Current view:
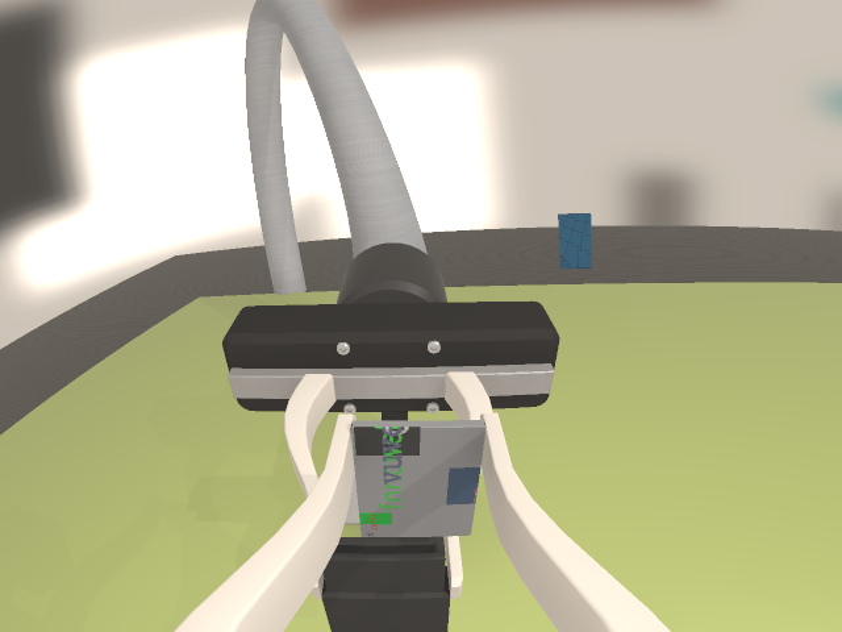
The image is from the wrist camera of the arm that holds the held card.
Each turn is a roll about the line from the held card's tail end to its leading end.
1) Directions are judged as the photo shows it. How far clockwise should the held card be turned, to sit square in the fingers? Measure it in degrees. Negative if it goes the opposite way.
2
